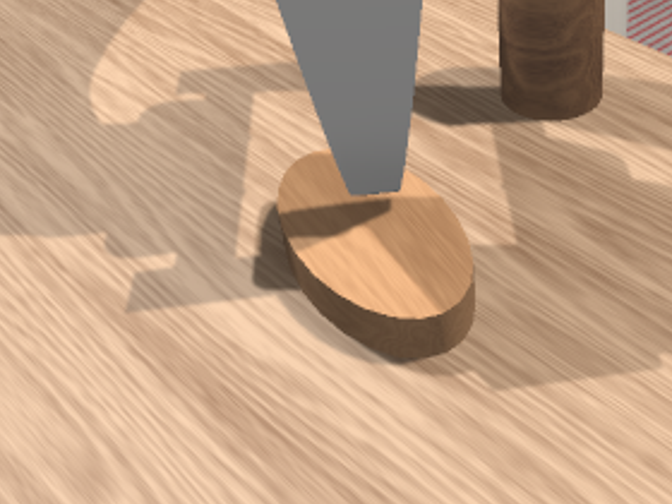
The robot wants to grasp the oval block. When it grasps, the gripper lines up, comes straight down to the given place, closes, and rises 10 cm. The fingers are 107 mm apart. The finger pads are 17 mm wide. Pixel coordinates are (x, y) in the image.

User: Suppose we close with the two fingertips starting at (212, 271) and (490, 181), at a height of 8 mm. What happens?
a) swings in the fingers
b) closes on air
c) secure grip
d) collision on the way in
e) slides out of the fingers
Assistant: c
